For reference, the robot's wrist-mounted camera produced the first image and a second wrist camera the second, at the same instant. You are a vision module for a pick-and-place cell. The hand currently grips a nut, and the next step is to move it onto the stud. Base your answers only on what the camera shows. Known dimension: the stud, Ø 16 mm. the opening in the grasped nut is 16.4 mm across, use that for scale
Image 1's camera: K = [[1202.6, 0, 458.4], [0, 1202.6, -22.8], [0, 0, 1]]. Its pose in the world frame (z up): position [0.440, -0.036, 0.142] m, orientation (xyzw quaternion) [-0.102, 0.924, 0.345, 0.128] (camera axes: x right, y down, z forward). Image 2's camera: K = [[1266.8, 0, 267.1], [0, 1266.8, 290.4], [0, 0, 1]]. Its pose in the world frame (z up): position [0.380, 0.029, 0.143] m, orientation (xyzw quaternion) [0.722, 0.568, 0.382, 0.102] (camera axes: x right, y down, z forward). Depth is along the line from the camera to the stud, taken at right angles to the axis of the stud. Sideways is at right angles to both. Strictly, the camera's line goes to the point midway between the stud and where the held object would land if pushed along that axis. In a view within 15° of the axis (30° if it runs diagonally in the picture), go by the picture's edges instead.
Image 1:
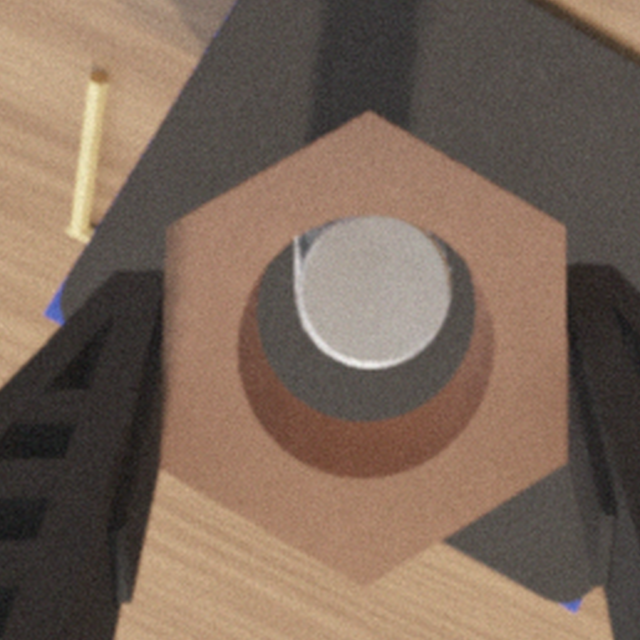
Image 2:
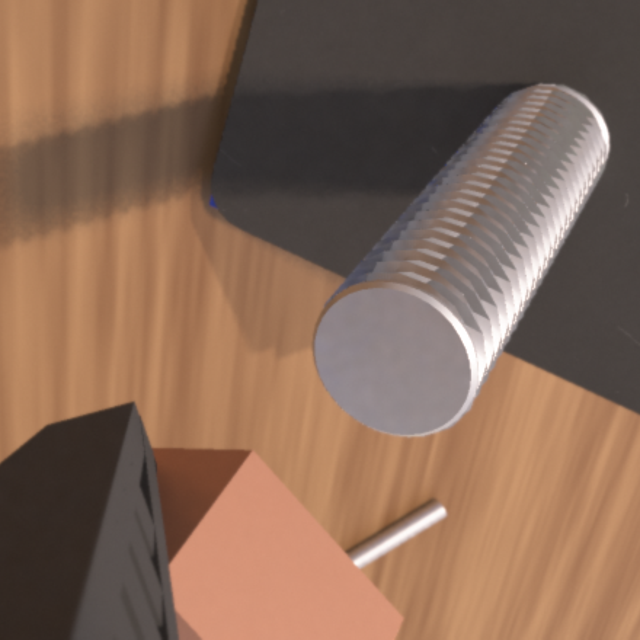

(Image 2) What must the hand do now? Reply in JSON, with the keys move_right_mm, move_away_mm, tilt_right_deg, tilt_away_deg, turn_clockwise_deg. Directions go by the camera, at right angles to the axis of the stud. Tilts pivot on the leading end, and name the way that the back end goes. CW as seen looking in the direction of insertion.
{"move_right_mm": 0.9, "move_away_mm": -4.4, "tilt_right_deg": -2, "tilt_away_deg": -3, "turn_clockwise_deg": 0}
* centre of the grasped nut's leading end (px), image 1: (367, 309)
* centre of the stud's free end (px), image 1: (375, 289)
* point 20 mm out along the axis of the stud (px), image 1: (391, 329)
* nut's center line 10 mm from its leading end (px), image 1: (367, 334)
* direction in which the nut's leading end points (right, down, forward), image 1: [-0.08, 0.10, 0.99]
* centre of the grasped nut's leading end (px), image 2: (208, 597)
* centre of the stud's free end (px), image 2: (391, 363)
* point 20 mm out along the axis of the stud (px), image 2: (304, 484)
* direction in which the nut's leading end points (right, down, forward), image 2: [0.40, -0.46, 0.79]
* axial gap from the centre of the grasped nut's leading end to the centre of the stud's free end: 30.7 mm
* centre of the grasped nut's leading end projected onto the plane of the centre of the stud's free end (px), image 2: (359, 390)
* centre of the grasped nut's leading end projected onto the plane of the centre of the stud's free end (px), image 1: (348, 253)

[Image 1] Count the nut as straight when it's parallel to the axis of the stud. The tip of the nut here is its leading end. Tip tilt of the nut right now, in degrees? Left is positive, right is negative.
-3.5°

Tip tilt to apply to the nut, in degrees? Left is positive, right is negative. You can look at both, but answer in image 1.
+3.5°
